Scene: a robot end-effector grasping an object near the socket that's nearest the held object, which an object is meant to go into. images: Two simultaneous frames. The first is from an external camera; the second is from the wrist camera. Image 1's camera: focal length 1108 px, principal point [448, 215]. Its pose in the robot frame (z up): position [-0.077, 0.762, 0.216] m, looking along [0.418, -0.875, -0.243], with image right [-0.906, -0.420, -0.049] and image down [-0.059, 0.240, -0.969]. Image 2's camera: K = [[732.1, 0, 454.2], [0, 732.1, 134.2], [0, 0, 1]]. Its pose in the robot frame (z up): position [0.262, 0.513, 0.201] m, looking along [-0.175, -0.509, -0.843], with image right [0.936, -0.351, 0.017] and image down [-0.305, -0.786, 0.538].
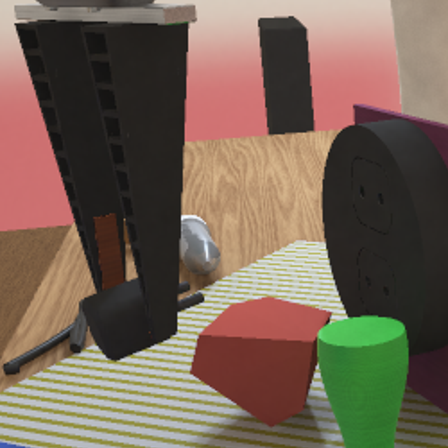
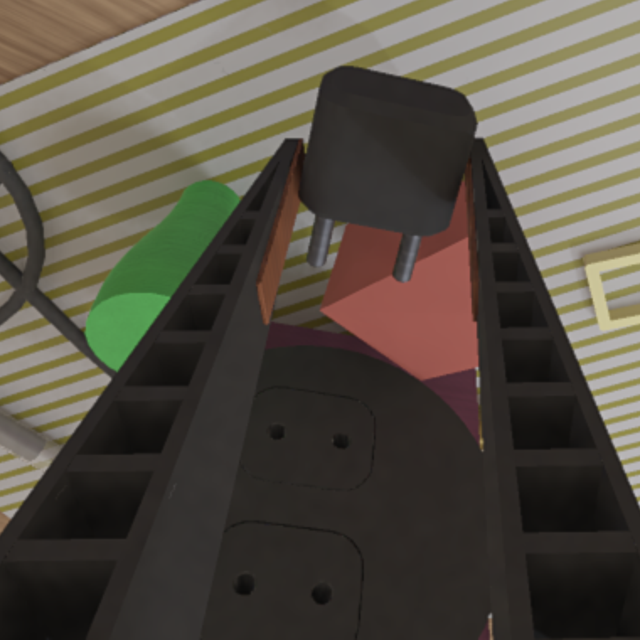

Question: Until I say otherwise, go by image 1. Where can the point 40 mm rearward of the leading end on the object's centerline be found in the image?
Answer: [101, 328]

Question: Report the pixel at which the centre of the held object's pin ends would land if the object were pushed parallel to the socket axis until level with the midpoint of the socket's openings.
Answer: [375, 255]

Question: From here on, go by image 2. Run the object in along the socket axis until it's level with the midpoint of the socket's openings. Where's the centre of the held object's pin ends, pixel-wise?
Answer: [300, 482]

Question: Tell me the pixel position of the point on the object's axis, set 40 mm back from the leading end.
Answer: [398, 102]

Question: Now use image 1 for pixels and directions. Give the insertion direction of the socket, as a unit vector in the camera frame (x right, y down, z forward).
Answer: [0.87, -0.16, 0.46]

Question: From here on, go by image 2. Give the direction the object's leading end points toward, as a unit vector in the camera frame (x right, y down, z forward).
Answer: [-0.25, 0.91, 0.34]

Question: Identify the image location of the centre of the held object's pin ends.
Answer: [358, 270]

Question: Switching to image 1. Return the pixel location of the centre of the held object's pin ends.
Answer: [195, 290]

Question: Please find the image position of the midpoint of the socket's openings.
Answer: [376, 287]

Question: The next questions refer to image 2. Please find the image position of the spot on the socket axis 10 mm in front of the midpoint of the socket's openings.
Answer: [315, 414]

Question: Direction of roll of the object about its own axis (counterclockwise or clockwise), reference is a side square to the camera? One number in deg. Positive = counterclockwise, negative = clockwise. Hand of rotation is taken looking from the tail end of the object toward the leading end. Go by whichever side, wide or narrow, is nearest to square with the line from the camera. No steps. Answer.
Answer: 4.2

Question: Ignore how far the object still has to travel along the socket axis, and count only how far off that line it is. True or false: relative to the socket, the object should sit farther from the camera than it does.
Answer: True

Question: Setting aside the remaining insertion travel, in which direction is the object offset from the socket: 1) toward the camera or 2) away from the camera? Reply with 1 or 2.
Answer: 1

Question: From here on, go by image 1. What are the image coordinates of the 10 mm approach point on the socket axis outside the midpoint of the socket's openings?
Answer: [356, 291]

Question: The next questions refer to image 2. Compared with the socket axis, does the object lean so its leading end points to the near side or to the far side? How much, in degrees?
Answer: near side, 11.1 deg

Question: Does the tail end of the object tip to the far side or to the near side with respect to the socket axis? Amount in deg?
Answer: far side, 11.1 deg

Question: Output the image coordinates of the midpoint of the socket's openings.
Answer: [309, 435]

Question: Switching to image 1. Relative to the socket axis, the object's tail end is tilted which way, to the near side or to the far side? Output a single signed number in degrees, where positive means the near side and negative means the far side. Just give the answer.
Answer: -3.0

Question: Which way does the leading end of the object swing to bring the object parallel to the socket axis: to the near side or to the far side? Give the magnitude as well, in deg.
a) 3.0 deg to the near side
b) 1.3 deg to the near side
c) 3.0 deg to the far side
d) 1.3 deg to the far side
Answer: c
